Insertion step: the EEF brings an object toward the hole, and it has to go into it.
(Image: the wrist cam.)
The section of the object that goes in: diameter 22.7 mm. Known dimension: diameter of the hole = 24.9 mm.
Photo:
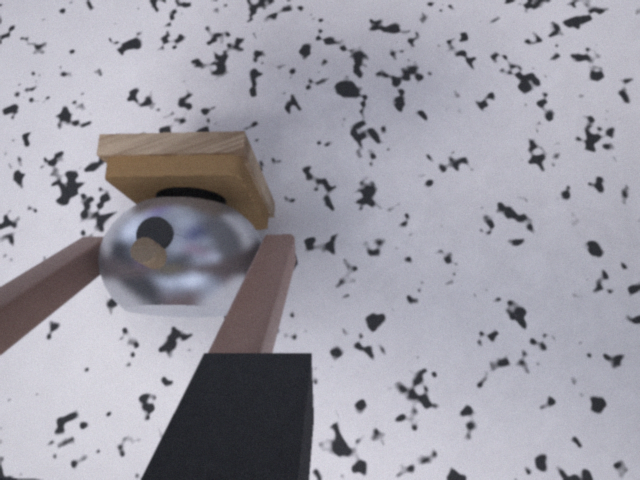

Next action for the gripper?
It's lined up and straight, so push it straight in.
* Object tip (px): (191, 199)
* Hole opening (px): (191, 199)
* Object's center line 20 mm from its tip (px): (186, 251)
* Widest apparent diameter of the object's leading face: 45 px
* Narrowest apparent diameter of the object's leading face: 14 px
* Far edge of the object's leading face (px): (190, 206)
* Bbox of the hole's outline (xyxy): [156, 187, 225, 210]
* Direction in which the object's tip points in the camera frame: [0.00, -0.96, 0.27]
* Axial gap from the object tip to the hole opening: 0.2 mm
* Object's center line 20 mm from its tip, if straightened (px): (186, 251)
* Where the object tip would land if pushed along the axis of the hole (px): (191, 198)
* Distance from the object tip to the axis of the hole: 0.6 mm
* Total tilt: 0°
